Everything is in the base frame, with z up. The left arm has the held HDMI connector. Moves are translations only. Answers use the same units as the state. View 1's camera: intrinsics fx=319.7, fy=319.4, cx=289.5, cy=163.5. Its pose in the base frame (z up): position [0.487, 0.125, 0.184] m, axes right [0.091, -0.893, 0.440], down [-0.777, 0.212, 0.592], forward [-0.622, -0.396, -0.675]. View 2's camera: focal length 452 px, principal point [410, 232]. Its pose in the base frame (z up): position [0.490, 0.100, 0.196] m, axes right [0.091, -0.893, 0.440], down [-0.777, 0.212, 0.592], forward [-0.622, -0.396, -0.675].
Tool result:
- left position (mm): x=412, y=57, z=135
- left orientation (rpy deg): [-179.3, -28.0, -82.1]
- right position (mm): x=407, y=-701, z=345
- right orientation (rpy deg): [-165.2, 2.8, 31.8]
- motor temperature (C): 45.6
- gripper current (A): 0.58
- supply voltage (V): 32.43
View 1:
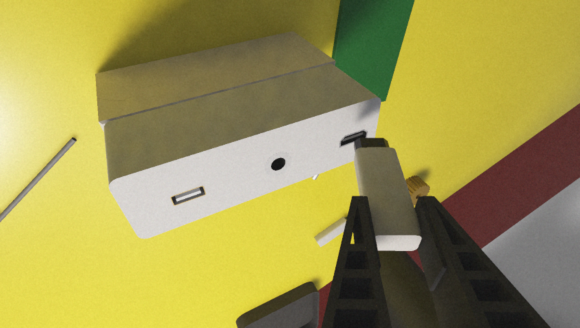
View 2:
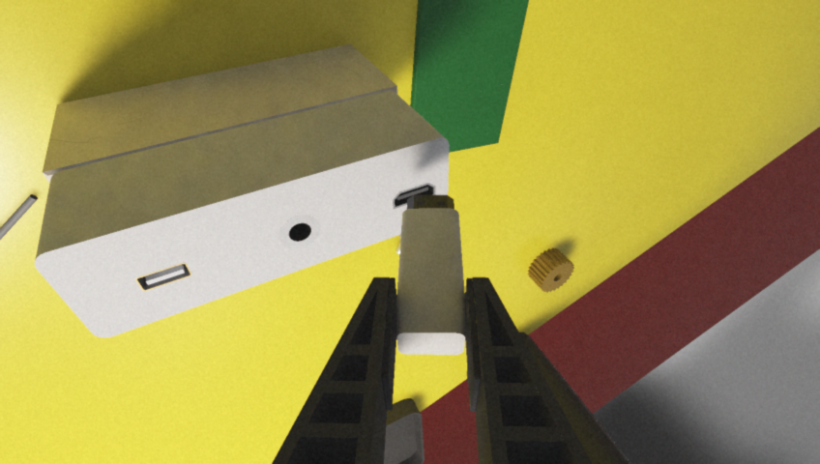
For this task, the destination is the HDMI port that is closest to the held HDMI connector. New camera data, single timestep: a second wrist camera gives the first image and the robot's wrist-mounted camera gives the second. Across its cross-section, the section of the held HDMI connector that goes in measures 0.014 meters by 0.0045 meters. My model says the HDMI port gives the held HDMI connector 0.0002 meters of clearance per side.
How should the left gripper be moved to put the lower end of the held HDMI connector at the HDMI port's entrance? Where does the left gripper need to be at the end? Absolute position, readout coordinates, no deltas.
x=406, y=56, z=123

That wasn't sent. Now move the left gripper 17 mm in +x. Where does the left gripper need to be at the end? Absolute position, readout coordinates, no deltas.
x=429, y=57, z=135

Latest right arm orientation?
[-165.2, 2.8, 31.8]
